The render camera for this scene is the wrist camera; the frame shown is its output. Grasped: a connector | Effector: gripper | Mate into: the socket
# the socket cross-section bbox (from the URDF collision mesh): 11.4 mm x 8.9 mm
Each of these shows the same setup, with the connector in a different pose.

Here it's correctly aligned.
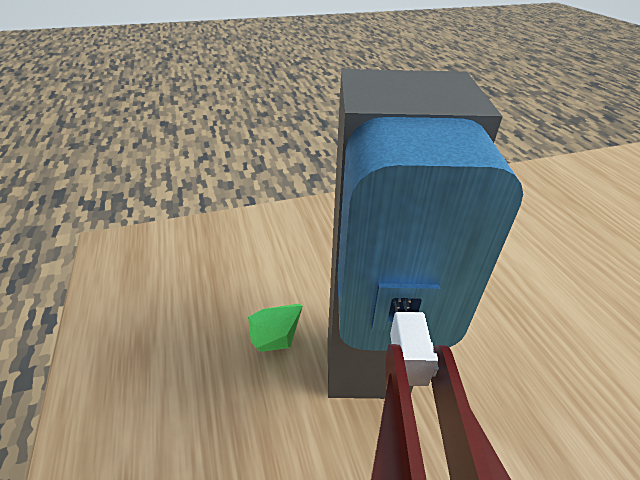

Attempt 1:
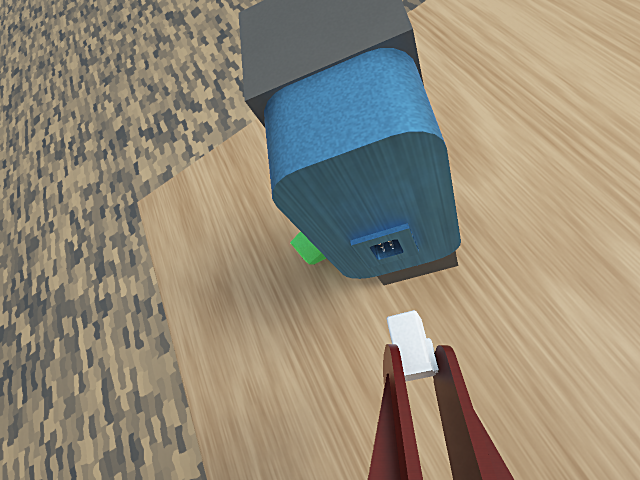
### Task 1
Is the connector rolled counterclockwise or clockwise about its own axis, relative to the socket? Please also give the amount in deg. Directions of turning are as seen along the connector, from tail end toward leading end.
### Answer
0°
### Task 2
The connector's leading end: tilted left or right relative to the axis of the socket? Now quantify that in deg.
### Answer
0°
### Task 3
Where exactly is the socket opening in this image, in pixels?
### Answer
(387, 249)
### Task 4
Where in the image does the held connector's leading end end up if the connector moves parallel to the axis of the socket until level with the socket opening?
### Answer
(387, 249)

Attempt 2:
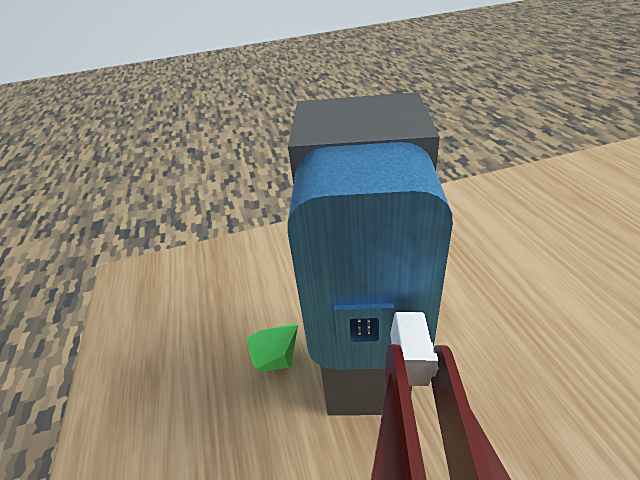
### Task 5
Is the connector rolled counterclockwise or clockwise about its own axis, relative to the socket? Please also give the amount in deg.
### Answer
6° clockwise
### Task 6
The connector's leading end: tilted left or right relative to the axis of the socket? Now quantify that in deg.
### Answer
1° left
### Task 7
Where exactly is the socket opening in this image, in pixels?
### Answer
(364, 330)
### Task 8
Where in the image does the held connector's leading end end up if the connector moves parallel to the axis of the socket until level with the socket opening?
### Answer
(405, 316)

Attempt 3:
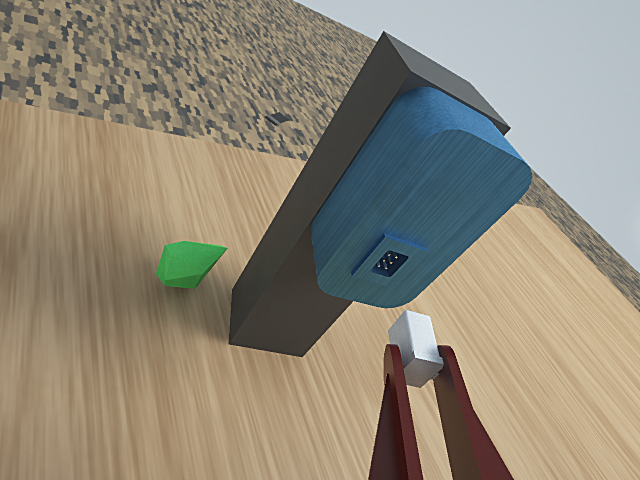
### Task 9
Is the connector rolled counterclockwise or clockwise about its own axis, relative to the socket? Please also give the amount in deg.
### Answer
7° counterclockwise
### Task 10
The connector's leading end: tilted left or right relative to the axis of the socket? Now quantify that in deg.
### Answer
5° right
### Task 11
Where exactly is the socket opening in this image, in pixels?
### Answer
(389, 264)
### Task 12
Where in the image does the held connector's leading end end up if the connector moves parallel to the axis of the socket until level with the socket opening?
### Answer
(389, 263)

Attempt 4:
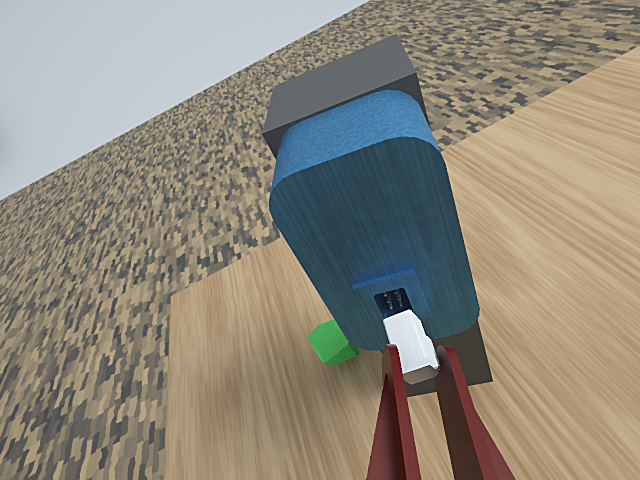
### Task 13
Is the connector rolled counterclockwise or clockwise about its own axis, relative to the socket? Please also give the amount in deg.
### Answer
7° counterclockwise
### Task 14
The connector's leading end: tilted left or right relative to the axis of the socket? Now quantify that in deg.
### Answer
8° left
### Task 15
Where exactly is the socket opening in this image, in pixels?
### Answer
(393, 303)
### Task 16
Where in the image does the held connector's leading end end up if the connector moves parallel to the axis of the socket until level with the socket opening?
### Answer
(401, 315)

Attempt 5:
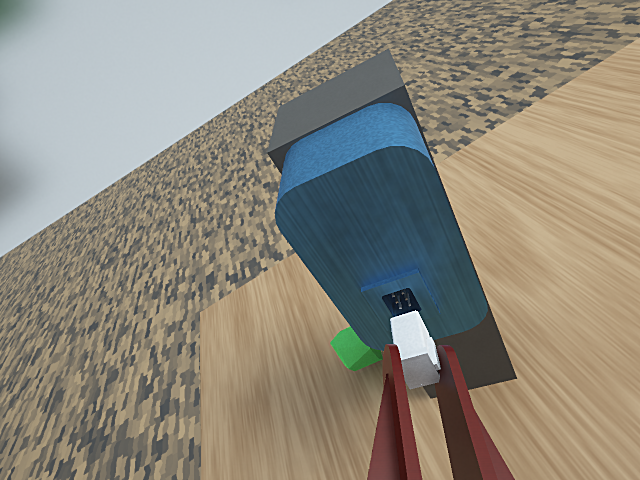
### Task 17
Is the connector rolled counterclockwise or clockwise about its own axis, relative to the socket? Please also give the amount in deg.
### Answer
1° clockwise
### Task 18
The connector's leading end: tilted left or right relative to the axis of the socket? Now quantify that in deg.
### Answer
0°
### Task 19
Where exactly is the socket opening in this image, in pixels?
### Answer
(401, 303)
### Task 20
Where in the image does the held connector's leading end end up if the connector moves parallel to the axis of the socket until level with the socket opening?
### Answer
(406, 312)

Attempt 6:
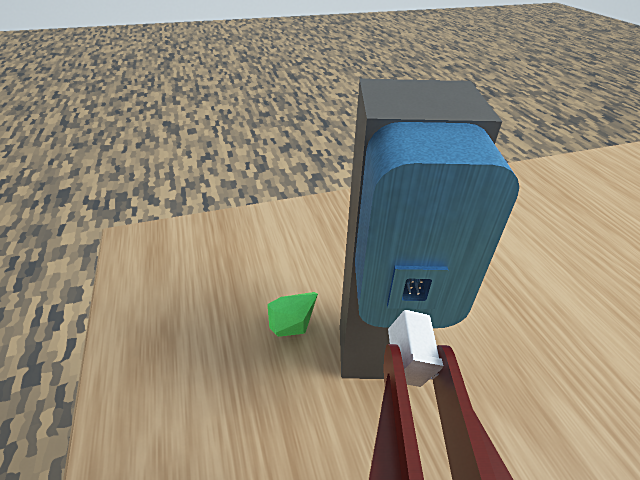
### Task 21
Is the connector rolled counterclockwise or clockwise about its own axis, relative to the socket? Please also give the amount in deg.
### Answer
18° clockwise
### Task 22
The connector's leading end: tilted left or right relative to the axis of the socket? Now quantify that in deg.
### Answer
1° right
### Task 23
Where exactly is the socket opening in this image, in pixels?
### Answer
(416, 290)
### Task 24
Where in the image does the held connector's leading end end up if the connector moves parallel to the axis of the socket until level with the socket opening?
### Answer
(398, 271)

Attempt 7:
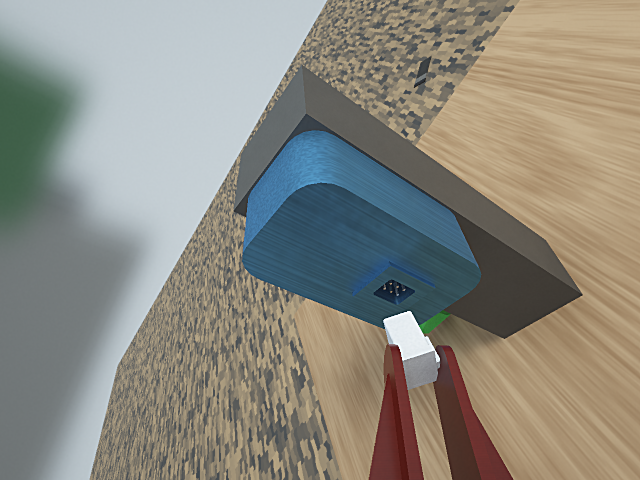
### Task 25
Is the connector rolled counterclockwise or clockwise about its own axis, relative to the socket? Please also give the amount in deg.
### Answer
40° clockwise
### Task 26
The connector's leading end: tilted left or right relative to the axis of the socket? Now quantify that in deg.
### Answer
9° left
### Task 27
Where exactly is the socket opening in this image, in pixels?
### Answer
(394, 292)
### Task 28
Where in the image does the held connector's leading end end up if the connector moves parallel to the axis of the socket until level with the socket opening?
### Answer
(390, 291)
